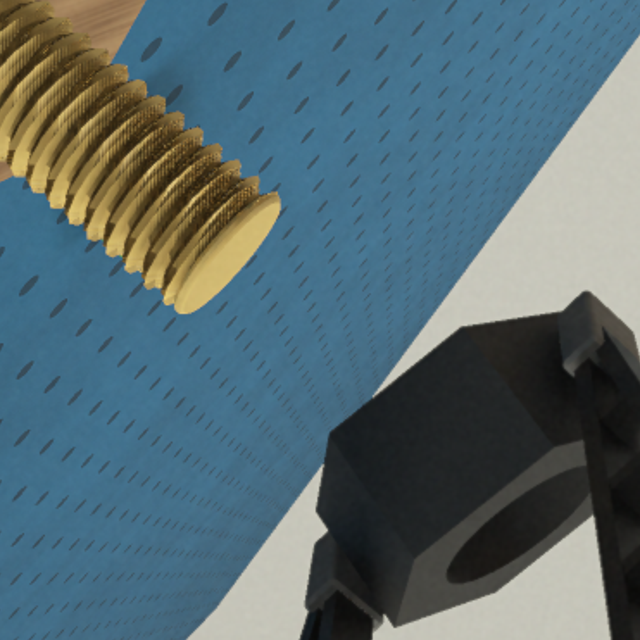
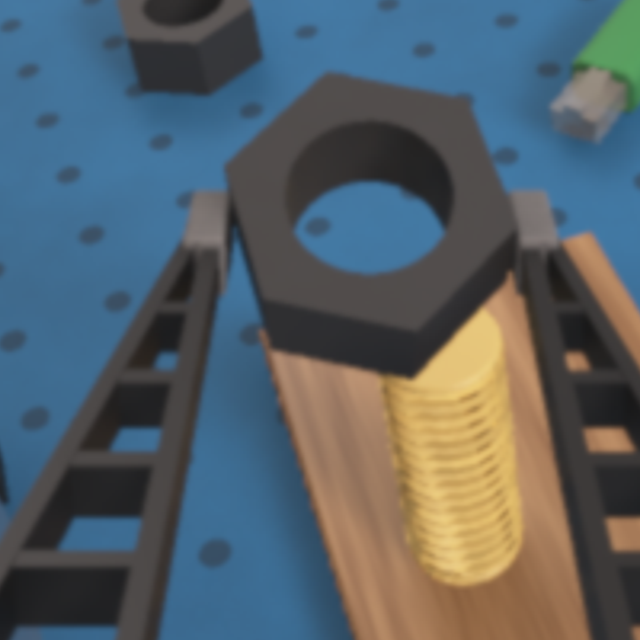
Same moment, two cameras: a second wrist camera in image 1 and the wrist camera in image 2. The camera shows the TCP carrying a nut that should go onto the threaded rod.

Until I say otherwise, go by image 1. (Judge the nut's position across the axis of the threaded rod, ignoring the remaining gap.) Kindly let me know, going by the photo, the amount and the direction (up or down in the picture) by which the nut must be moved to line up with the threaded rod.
Down, 2 mm
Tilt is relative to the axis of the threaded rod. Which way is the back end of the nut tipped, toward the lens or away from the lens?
Toward the lens
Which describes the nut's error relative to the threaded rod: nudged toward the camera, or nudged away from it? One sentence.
It's nudged toward the camera.
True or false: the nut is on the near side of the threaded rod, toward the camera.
True
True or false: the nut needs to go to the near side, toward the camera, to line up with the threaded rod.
False
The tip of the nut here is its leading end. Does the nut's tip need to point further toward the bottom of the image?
Yes
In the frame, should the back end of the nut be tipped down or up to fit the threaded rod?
up
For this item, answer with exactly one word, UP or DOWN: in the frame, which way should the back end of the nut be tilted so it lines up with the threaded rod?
UP
